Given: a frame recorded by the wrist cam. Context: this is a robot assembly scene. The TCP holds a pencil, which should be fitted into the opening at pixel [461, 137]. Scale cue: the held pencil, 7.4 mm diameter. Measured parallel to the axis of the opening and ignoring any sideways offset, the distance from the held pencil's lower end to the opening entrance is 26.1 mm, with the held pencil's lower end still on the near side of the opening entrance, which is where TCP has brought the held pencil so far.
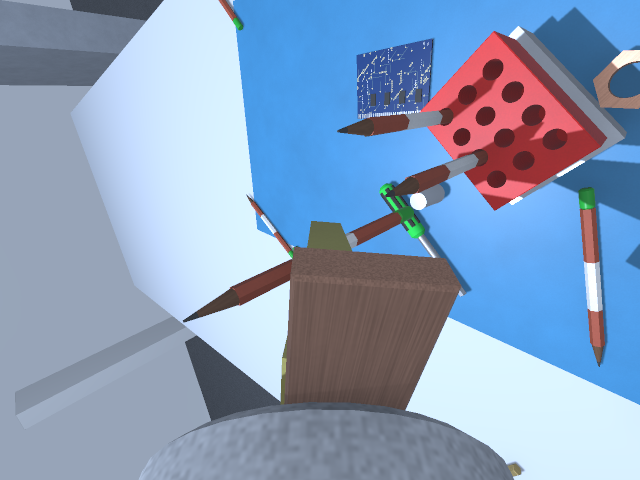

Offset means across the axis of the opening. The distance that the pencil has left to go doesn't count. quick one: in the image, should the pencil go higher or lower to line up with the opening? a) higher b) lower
a
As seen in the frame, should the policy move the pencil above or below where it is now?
Above
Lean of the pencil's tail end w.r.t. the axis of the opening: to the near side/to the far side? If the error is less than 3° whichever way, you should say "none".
Far side
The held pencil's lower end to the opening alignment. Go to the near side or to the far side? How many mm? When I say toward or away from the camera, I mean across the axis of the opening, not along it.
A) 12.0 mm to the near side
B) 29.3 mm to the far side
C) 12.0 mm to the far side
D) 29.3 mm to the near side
D
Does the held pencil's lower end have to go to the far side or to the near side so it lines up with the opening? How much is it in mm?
29.3 mm to the near side
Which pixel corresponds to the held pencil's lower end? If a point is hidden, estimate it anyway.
(409, 211)
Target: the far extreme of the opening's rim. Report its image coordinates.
(453, 140)
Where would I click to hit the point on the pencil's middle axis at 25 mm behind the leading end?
(381, 225)
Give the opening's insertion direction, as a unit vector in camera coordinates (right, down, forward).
[0.69, -0.32, 0.65]
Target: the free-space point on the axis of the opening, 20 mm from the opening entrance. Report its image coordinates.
(445, 141)
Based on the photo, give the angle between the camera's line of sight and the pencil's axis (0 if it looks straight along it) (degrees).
36
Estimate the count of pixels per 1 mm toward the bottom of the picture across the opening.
1.9
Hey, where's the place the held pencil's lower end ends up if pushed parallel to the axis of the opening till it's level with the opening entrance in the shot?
(430, 200)
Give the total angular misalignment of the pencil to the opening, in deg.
4
